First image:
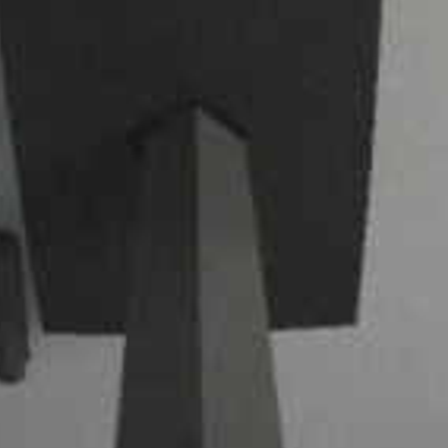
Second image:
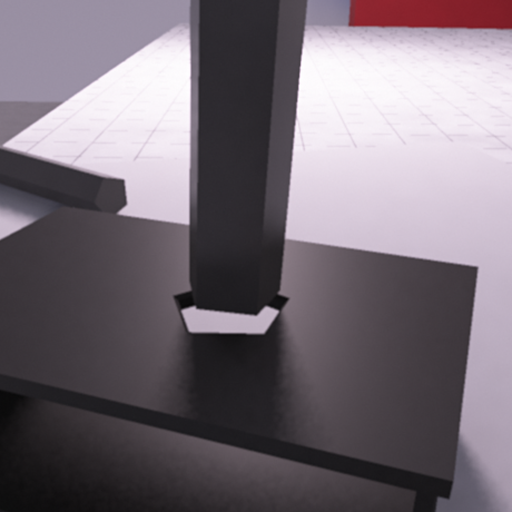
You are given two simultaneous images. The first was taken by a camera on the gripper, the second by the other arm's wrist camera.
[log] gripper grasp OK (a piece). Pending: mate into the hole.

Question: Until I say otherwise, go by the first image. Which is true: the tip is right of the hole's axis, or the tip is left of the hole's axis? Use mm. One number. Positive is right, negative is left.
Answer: 1.9
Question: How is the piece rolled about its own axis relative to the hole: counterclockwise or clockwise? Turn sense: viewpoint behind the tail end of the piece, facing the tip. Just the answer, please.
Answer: clockwise
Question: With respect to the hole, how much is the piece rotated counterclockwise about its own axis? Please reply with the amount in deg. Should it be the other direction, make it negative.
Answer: -4
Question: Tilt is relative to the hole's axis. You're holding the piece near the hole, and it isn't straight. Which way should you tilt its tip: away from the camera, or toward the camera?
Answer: away
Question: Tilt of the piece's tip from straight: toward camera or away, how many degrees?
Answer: Toward, 4°
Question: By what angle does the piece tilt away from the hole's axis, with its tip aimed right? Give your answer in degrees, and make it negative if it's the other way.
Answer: 0
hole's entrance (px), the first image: x=186, y=150
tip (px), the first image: x=194, y=154
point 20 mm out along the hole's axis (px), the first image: x=185, y=193
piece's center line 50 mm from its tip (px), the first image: x=196, y=304
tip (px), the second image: x=232, y=292
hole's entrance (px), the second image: x=230, y=306
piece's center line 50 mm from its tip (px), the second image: x=243, y=53
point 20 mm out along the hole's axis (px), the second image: x=228, y=222
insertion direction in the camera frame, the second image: [-0.02, 0.86, 0.51]
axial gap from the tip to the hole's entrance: 2.5 mm
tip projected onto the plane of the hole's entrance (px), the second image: x=232, y=302
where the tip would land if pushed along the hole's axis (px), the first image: x=194, y=149
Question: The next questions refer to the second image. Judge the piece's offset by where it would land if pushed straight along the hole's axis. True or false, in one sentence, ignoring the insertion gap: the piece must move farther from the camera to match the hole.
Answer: False, it must not move farther from the camera.
